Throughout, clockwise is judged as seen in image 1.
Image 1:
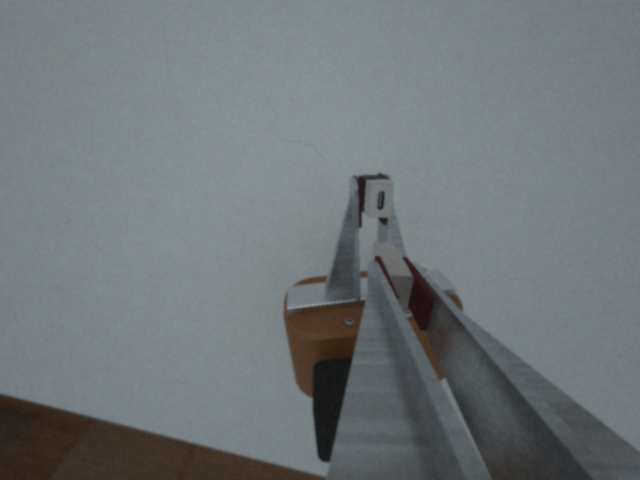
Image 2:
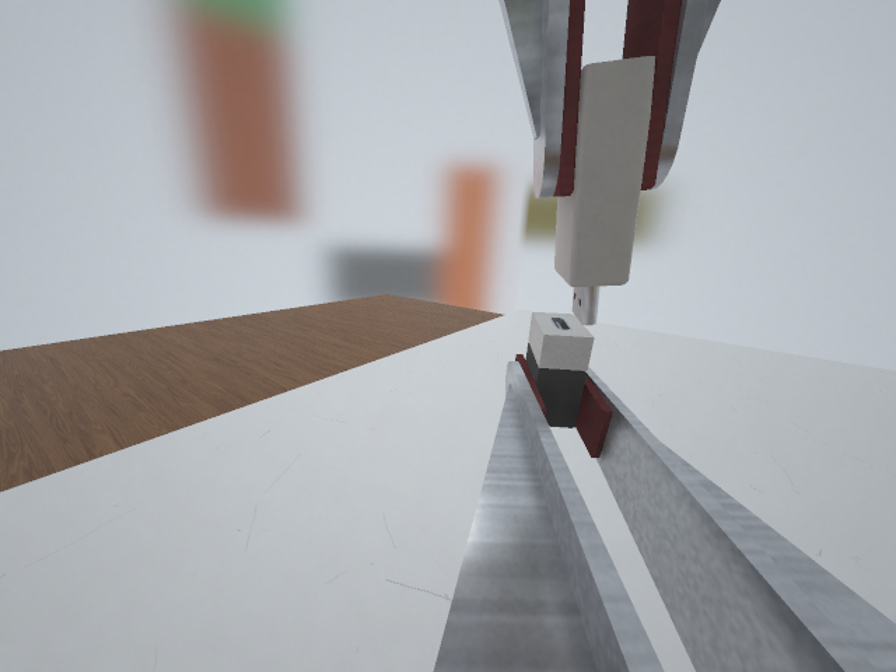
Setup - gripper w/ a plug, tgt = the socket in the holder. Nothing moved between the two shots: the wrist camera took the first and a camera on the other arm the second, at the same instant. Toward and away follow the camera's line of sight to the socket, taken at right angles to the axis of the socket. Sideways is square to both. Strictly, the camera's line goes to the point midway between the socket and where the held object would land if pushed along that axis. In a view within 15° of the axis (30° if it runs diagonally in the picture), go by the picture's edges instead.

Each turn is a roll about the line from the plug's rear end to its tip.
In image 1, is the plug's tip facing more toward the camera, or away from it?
Away
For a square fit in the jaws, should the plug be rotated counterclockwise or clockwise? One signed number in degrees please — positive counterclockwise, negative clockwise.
0
